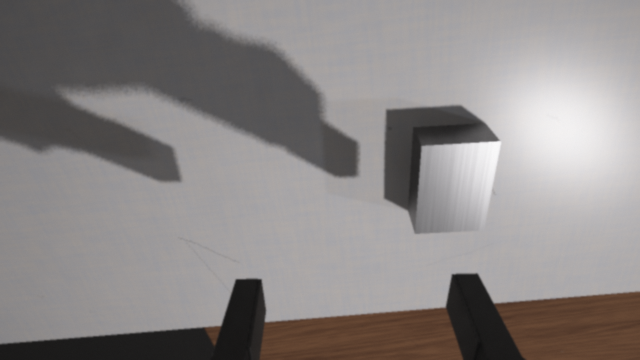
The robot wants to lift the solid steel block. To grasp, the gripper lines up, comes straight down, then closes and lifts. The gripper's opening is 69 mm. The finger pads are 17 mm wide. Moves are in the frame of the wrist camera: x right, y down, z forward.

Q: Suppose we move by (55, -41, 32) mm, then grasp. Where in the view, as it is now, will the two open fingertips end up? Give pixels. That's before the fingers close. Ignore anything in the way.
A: (395, 184) and (548, 180)

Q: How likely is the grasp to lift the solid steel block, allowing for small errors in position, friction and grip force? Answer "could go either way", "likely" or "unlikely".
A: likely

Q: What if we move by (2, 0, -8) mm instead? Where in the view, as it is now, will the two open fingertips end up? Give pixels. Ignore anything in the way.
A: (267, 300) and (462, 296)

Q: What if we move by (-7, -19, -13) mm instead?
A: (239, 251) and (440, 246)

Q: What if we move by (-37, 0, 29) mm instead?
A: (189, 276) and (343, 272)

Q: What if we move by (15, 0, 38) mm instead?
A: (307, 272) and (456, 268)

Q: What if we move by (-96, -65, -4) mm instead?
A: (0, 120) and (187, 115)

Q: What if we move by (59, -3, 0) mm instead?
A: (422, 287) and (607, 283)

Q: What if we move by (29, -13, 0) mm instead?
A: (340, 259) and (525, 255)

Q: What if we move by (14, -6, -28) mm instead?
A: (298, 301) and (523, 295)
